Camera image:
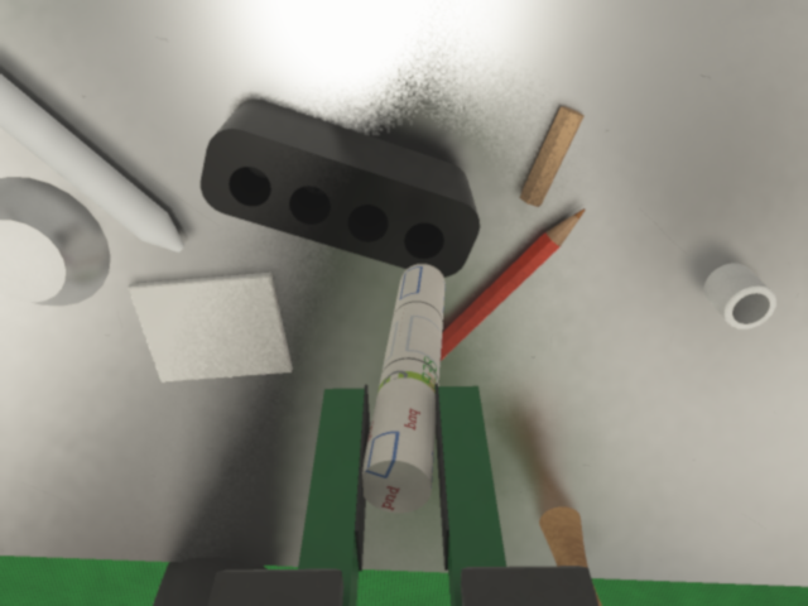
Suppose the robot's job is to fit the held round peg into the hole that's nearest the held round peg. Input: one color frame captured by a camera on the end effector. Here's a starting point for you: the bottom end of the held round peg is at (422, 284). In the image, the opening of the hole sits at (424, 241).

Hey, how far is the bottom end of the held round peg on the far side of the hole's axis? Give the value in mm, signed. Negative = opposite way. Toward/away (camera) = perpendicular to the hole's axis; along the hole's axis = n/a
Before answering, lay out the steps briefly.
Tip at (422, 284), hole at (424, 241)
Gap along the axis ≈ 30.1 mm
Pushed straight in, it lands at (418, 239)
Its miss has a component of 2.0 px towards the camera
Scale that way ≈ 2.76 px/mm
Offset = 2.0 / 2.76 = 0.7 mm
Final answer: -0.7
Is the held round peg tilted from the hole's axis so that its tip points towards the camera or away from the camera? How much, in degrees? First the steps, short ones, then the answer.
Tip at (422, 284)
50 mm back along its center line: (408, 388)
If it were straight, that would be at (431, 395)
The difference has a component of 7.4 px towards the camera
At about 3.57 px/mm, that's 7.4 / 3.57 = 2.1 mm
Its rear end leans asin(2.1 / 50) = 2° that way, so its tip points away from the camera
Final answer: 2 deg away
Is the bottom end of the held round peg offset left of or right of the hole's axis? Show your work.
Tip at (422, 284), hole at (424, 241)
Gap along the axis ≈ 30.1 mm
Pushed straight in, it lands at (418, 239)
Its miss has a component of 5.1 px left
Scale that way ≈ 3.04 px/mm
Offset = 5.1 / 3.04 = 1.7 mm
Final answer: Left
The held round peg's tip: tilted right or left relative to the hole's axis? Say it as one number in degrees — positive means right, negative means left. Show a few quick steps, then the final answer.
Tip at (422, 284)
50 mm back along its center line: (408, 388)
If it were straight, that would be at (431, 395)
The difference has a component of 22.3 px left
At about 4.55 px/mm, that's 22.3 / 4.55 = 4.9 mm
Its rear end leans asin(4.9 / 50) = 6° that way, so its tip points right
Final answer: 6
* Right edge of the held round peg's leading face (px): (444, 283)
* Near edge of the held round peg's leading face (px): (420, 264)
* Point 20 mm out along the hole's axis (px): (427, 269)
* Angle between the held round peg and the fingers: 7 deg
